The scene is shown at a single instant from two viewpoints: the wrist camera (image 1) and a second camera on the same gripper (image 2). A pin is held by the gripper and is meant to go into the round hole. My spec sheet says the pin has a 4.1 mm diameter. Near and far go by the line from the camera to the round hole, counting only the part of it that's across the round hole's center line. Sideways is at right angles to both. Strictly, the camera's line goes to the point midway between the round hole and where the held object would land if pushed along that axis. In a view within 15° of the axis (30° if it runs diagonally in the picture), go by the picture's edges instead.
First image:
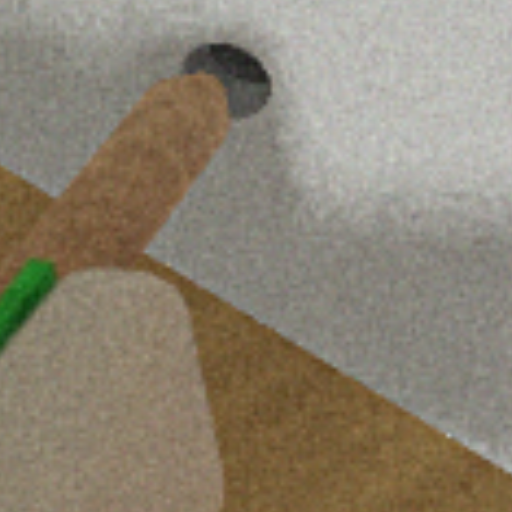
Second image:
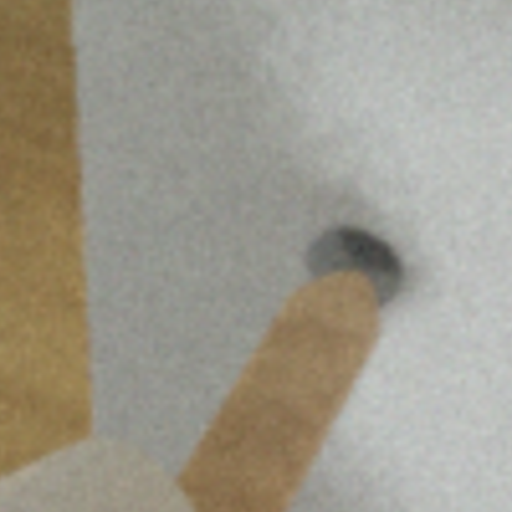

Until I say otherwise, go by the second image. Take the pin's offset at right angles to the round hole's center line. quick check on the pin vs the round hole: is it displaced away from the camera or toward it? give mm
toward the camera, 1 mm
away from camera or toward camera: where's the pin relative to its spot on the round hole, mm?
toward camera, 1 mm
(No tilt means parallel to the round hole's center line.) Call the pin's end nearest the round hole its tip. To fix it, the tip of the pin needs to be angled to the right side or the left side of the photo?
It needs to be angled to the right side.
